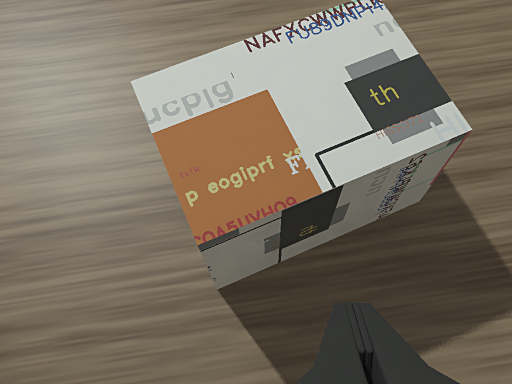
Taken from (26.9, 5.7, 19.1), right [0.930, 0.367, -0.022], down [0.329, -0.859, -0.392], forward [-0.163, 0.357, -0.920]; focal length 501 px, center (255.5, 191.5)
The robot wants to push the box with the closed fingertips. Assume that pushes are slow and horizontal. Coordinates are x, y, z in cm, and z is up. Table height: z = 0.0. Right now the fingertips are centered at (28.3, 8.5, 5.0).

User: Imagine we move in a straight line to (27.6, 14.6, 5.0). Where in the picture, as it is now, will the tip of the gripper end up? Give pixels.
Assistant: (385, 133)

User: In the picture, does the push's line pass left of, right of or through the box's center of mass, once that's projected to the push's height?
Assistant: Right of it

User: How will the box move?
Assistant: It slides, and turns counterclockwise by about 20° (seen from above).
